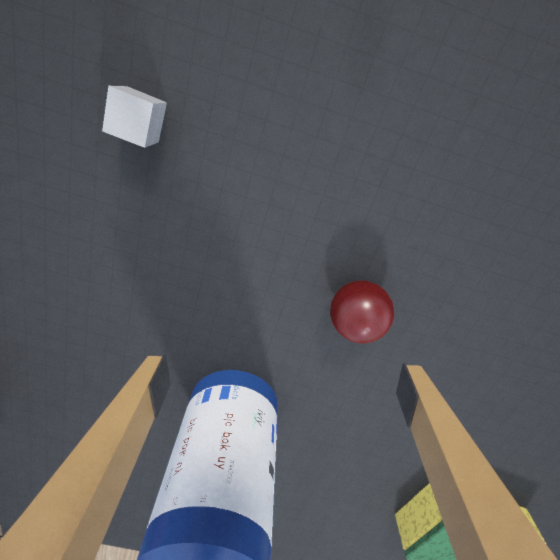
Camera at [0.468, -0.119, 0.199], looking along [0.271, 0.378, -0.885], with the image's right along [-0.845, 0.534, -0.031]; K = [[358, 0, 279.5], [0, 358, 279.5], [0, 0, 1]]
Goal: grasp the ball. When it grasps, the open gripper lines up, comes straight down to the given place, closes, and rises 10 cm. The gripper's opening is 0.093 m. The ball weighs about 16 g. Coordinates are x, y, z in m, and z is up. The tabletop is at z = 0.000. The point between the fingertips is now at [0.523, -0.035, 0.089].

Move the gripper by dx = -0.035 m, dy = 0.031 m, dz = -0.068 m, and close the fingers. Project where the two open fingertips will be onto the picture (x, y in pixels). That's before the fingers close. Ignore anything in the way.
[284, 300] and [446, 305]

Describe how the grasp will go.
It's held firmly, and lifts cleanly.

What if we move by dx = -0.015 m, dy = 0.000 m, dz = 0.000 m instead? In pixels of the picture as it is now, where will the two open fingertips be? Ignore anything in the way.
[198, 353] and [436, 362]

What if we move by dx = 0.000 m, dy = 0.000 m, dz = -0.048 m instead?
[196, 306] and [374, 312]

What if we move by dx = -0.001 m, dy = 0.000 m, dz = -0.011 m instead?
[177, 351] and [393, 359]

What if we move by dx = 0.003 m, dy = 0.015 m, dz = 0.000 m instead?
[186, 394] and [407, 402]
